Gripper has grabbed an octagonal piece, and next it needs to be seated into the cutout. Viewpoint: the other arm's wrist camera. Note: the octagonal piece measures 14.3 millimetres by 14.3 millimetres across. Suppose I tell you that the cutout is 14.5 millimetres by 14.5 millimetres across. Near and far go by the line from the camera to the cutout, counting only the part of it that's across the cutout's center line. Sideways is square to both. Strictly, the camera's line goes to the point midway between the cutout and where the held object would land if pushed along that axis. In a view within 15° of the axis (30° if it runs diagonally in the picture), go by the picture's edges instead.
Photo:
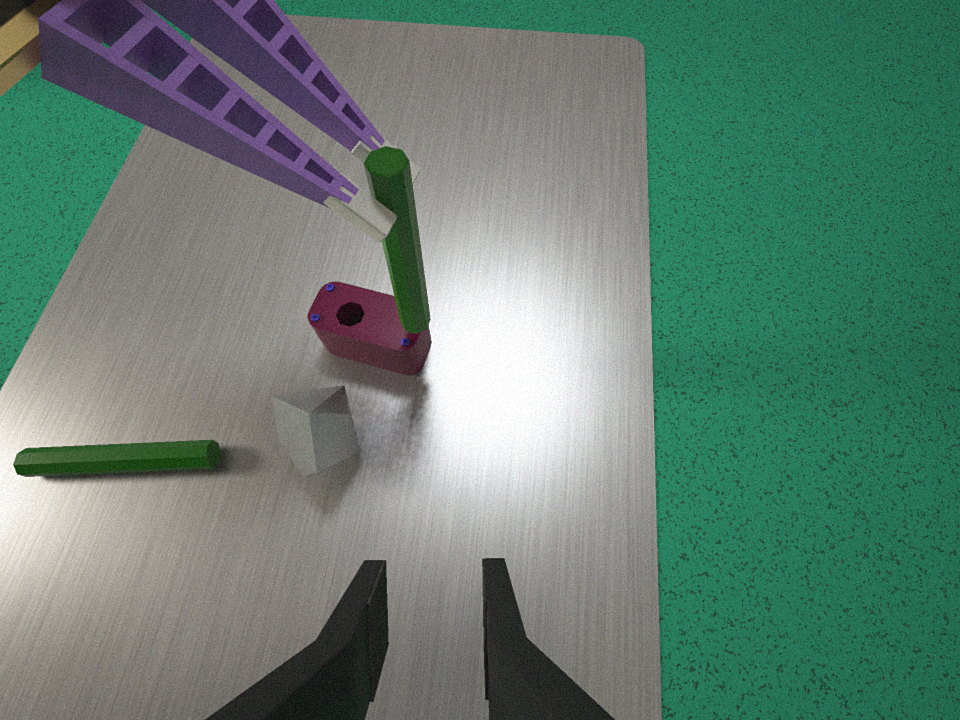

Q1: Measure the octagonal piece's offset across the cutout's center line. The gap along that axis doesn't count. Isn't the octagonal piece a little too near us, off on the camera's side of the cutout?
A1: Yes

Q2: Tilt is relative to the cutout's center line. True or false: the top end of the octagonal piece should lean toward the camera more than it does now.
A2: True

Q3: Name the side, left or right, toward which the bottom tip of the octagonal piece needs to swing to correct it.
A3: right

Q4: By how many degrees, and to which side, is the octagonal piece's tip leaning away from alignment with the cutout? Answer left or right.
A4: 2 degrees, left

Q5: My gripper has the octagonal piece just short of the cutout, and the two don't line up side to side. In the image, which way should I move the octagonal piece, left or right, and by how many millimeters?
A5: Left, 30.7 mm

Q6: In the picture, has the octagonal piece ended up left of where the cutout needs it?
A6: No

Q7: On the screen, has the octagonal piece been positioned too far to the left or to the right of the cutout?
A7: It has been positioned too far to the right.
